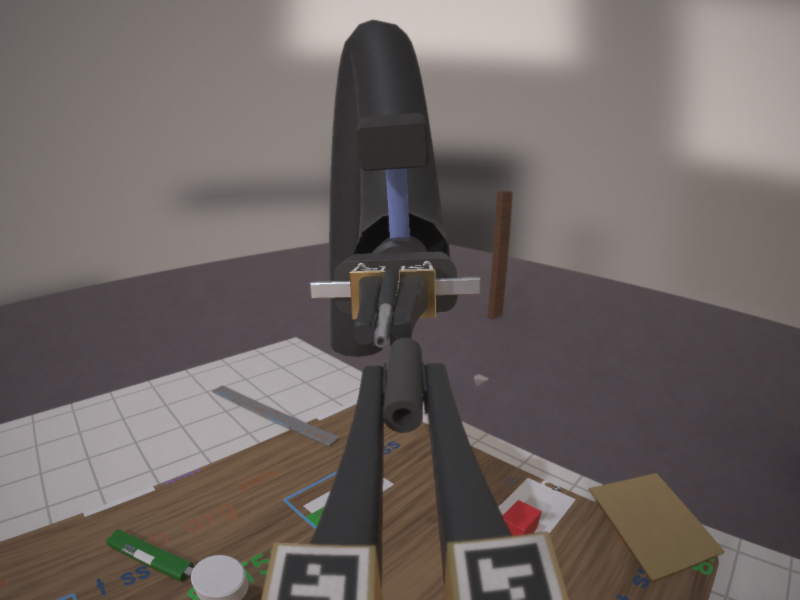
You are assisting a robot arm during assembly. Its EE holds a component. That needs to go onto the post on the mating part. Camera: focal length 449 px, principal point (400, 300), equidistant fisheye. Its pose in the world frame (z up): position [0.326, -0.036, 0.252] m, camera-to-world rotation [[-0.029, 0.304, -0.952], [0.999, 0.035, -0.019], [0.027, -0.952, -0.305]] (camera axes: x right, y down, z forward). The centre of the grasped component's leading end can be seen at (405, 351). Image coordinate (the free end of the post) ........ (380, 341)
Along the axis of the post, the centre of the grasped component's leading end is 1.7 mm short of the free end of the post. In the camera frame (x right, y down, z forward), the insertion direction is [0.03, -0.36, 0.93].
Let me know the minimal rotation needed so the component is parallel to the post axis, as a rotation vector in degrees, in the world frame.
[0, 0, 0]
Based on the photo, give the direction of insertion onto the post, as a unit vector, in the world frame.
[-1.00, 0.00, 0.06]
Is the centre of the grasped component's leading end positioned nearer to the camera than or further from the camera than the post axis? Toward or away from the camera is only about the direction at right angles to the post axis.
further
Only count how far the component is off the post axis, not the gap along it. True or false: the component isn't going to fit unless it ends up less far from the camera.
True
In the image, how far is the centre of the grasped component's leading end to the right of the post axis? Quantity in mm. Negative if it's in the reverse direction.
8.0
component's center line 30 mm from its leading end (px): (403, 406)
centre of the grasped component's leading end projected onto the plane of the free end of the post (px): (405, 349)
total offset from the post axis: 8.2 mm
